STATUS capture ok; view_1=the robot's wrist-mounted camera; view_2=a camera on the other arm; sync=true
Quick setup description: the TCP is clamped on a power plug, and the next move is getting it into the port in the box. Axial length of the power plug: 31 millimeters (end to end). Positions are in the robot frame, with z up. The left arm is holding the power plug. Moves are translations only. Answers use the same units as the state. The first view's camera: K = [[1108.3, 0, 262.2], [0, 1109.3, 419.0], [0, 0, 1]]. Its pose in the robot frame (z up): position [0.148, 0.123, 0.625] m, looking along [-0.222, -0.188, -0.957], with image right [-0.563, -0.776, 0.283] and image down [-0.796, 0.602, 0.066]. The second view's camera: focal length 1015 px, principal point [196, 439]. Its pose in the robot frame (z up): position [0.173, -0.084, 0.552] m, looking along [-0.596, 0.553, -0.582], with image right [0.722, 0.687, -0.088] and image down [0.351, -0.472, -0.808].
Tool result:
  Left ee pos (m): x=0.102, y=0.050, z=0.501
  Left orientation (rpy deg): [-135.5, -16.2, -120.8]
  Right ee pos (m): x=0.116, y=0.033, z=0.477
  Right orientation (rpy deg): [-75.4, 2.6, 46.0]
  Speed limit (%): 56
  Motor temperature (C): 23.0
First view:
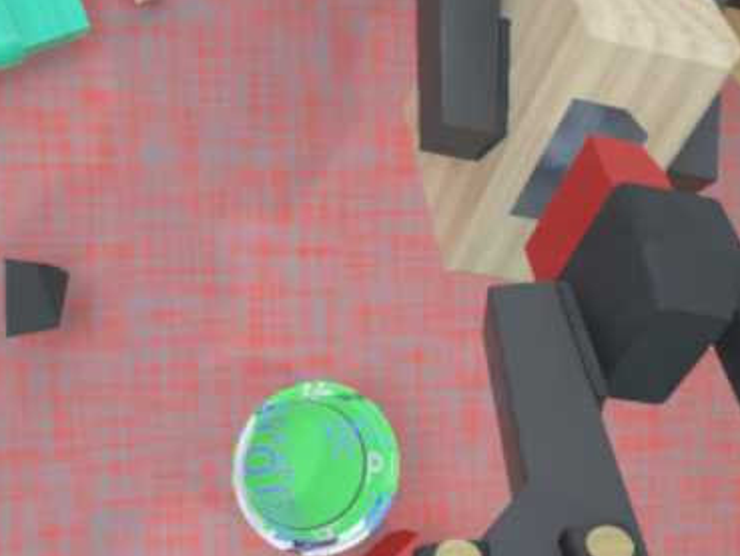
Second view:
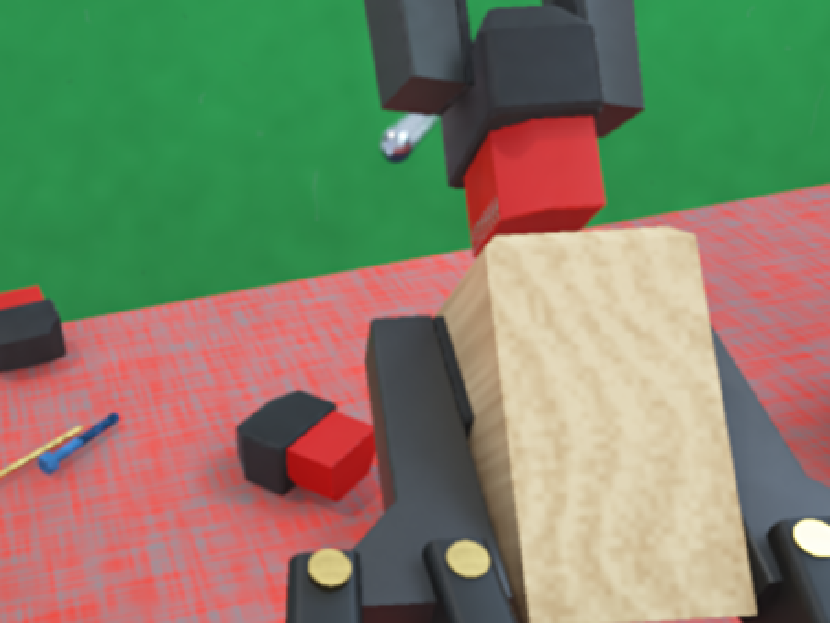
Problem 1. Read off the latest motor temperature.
23.0 C
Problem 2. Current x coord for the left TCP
0.102 m
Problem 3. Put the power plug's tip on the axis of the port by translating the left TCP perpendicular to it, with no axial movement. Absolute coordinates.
x=0.102, y=0.050, z=0.501
